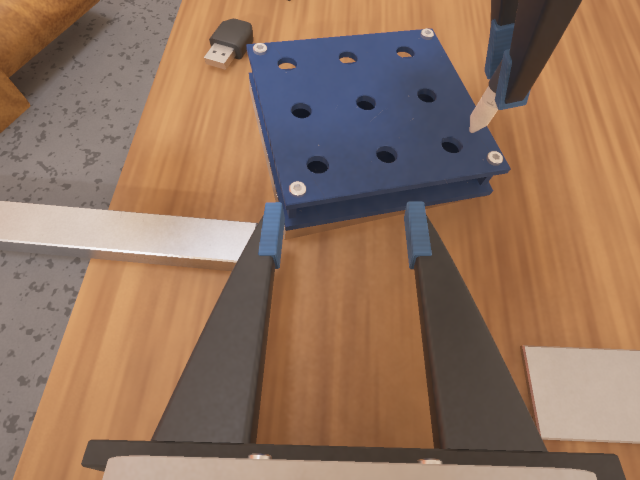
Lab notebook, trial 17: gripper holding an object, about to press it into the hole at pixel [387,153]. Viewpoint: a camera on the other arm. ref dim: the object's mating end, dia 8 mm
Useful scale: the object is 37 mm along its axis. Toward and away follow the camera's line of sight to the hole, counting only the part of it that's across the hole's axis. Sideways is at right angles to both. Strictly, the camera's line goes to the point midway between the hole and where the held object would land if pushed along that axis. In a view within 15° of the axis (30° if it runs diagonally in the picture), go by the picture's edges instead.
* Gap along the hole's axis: 0.2 mm
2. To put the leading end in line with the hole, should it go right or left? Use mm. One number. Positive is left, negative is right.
27.3
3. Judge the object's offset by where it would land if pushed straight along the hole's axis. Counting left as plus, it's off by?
-27.3 mm
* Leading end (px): (471, 131)
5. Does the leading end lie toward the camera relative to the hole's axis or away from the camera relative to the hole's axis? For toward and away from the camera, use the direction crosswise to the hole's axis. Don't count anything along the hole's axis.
Away
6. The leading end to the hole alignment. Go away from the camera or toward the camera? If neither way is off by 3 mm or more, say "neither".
Toward
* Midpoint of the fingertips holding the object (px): (504, 87)
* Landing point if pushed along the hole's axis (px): (471, 131)
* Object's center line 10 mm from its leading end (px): (482, 114)
